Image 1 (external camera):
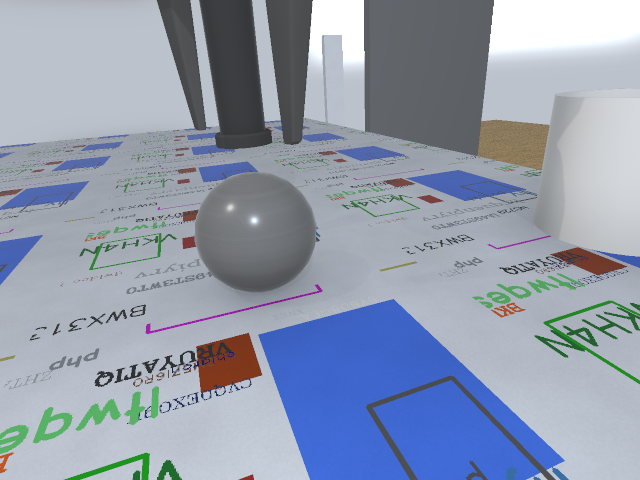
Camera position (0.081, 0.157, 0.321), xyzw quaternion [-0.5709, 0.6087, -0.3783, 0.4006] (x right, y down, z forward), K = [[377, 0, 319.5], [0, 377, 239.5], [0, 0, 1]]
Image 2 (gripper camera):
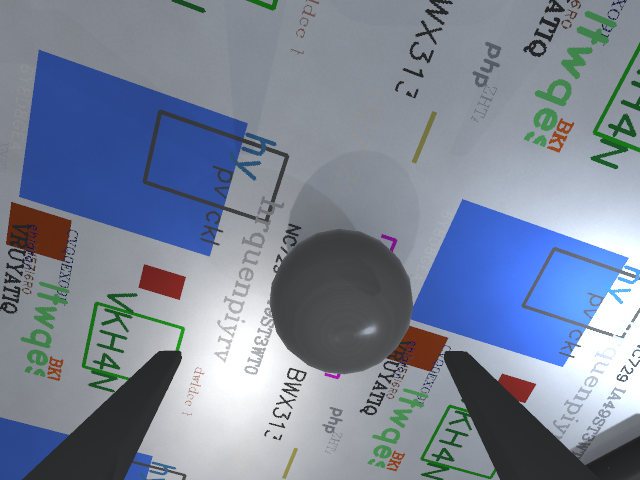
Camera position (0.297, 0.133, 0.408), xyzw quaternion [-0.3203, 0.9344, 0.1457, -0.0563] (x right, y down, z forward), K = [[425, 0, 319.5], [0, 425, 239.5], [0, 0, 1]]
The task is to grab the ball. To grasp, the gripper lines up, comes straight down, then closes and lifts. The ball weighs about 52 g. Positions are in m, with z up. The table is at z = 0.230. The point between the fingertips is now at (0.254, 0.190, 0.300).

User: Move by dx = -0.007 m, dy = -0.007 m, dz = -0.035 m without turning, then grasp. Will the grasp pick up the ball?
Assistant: Yes

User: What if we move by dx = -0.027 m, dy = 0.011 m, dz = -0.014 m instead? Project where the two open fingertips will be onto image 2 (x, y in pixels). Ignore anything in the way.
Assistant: (244, 394) and (467, 394)

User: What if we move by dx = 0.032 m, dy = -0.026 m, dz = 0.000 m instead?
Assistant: (130, 225) and (422, 226)

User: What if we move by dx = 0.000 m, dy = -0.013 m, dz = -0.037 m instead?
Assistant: (230, 274) and (439, 275)

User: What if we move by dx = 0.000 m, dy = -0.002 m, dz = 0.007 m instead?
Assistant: (177, 365) and (454, 365)
